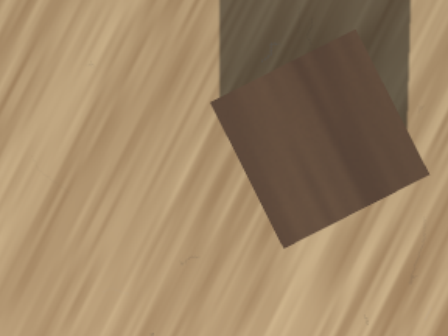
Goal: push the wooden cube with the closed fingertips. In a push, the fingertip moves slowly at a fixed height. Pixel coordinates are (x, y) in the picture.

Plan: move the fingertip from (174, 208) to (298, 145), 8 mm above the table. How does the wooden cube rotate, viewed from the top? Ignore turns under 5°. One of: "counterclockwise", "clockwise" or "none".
none

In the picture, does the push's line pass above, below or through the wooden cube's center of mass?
Through it

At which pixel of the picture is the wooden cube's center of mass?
(315, 137)

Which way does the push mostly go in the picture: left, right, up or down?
right
